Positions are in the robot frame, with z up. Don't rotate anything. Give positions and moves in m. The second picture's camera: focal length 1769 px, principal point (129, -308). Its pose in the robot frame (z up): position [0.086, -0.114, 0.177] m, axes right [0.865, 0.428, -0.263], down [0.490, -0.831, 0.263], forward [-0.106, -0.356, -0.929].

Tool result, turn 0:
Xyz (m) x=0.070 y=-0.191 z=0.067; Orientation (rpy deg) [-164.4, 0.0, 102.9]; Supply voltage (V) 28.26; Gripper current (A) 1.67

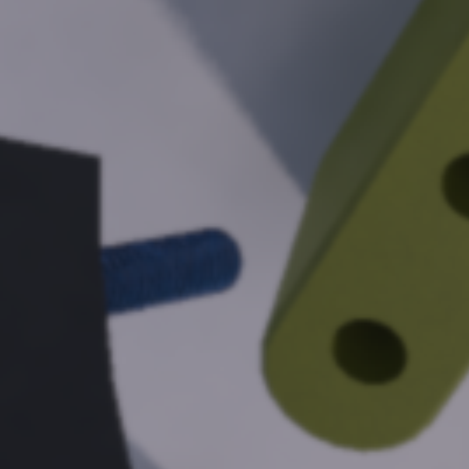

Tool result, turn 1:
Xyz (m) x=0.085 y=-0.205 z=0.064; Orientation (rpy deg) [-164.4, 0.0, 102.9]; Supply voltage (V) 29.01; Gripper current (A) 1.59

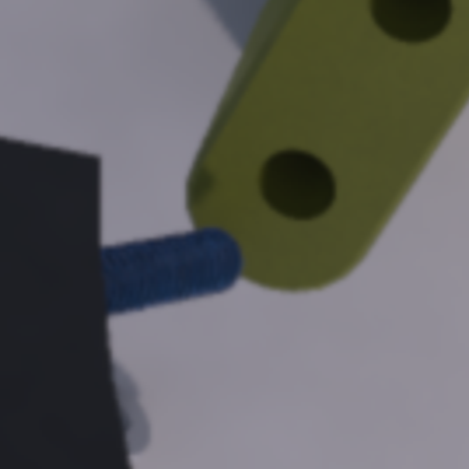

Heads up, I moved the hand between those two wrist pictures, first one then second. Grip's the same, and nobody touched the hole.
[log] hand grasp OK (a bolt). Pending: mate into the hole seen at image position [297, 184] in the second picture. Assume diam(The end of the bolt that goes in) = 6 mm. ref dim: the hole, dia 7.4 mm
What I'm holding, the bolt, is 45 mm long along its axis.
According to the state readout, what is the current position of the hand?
x=0.085 y=-0.205 z=0.064
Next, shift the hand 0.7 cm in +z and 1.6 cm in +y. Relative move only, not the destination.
x=0.000 y=0.016 z=0.007
